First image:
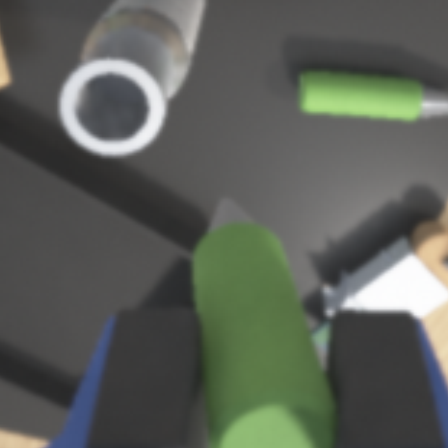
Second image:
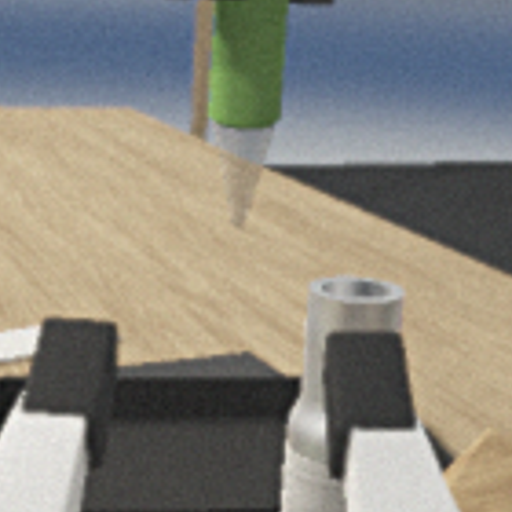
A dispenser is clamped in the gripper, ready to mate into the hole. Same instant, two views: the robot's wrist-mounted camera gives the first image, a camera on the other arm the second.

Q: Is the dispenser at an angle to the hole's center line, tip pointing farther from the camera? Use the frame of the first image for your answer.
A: Yes
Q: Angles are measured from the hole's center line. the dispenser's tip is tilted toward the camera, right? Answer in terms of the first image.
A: no
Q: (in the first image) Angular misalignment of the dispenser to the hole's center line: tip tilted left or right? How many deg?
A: Left, 4.0°
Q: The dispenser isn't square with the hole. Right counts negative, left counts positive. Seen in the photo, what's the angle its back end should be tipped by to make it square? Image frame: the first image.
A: 4.0°
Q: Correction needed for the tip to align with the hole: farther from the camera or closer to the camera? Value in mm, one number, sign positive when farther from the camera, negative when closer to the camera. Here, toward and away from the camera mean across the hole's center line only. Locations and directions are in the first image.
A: -8
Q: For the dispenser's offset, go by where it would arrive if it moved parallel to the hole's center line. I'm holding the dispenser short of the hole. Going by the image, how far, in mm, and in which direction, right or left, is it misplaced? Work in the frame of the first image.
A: 23 mm, right
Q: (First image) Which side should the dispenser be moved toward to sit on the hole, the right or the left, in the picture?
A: left
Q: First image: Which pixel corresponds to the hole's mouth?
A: (111, 108)
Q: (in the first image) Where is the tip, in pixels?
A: (226, 203)
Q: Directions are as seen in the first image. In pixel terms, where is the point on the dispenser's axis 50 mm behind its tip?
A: (266, 394)
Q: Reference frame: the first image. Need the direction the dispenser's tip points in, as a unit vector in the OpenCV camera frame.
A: [-0.13, -0.60, 0.79]
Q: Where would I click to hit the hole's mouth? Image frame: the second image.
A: (356, 289)
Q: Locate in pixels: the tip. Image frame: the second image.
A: (237, 226)
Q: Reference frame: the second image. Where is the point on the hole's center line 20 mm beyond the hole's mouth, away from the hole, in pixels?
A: (364, 187)
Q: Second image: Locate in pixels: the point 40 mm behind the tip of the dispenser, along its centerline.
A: (251, 13)
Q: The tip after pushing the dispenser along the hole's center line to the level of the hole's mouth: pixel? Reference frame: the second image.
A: (234, 291)
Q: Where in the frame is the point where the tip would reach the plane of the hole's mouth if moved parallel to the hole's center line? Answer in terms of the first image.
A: (227, 170)
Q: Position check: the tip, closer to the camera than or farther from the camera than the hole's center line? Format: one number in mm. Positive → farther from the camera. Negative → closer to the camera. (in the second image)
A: -7
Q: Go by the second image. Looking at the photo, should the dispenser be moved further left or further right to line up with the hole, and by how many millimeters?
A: Further right, 23 mm
